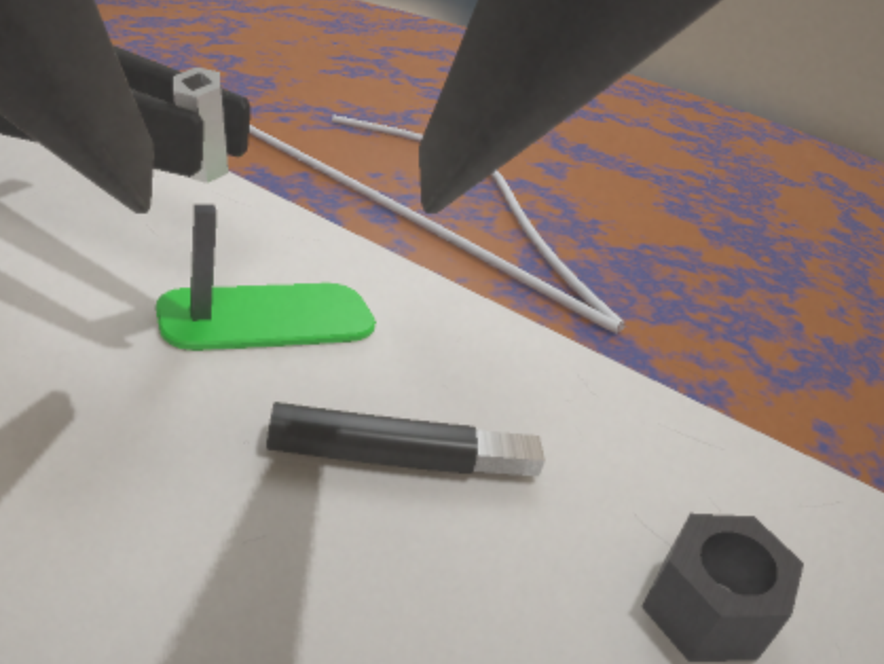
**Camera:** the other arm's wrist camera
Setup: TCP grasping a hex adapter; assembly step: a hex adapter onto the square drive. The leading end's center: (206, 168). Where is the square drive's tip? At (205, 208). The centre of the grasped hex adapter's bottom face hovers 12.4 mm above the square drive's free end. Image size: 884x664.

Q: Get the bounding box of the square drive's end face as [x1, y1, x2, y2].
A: [193, 203, 217, 212]
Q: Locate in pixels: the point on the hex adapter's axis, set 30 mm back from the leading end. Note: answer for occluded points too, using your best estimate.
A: (197, 84)
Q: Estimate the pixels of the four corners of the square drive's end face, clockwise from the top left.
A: (193, 204), (214, 203), (217, 212), (196, 212)
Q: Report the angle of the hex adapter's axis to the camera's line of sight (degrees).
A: 50°
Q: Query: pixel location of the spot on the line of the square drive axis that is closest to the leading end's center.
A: (207, 169)
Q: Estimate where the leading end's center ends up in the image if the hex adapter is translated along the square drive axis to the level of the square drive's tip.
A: (204, 206)
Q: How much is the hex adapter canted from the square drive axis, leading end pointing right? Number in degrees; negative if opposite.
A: 8
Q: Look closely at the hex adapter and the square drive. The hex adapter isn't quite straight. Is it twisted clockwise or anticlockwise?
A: anticlockwise
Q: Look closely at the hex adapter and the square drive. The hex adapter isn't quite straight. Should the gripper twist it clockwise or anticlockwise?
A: clockwise
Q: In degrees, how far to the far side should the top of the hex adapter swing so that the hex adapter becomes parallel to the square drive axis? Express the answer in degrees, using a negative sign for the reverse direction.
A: 19
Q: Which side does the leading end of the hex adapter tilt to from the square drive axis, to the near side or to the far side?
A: far side
